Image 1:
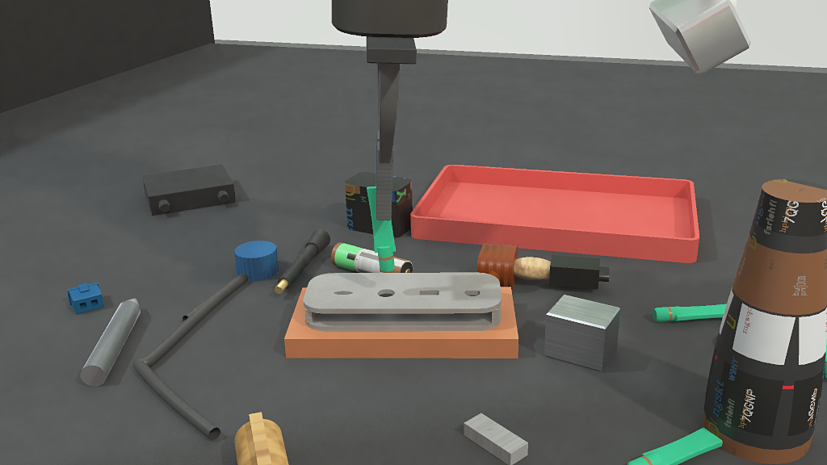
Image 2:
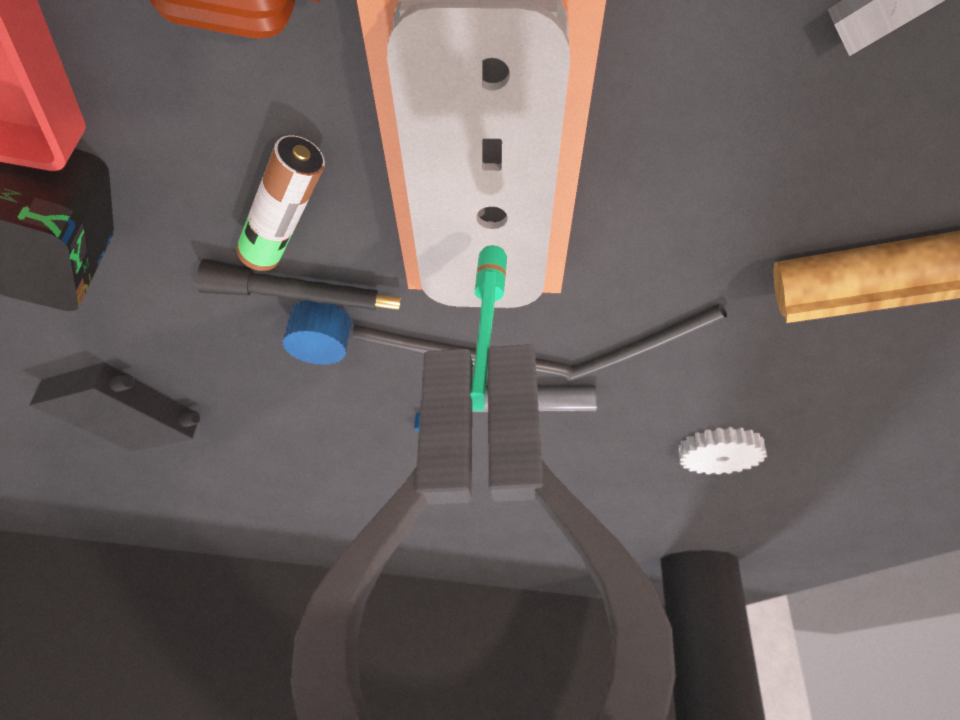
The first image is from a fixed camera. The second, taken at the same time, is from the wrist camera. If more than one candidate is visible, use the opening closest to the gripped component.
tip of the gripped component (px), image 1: (387,269)
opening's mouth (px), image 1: (386,292)
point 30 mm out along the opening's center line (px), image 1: (383,238)
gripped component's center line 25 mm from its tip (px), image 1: (381,222)
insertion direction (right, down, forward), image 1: [0.03, 0.92, 0.40]
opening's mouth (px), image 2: (491,218)
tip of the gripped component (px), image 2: (493,252)
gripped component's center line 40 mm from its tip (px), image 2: (478,390)
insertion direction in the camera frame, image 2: [0.04, -0.85, 0.53]
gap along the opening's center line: 14 mm
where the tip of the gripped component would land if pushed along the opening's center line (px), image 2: (495,215)
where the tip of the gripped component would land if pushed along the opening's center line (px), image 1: (388,293)
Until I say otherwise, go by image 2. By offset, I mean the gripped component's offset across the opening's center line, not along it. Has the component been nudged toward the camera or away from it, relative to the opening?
Toward it
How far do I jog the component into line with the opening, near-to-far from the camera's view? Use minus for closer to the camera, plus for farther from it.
+1 mm
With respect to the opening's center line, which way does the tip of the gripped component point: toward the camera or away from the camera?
toward
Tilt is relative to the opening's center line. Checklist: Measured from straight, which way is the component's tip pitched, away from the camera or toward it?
The tip is pitched 4.5° toward the camera.
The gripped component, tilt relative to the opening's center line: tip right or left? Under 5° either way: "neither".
neither
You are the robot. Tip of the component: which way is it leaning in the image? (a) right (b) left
a
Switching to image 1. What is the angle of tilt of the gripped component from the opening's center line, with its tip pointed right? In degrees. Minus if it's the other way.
4.1
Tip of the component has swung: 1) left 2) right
2
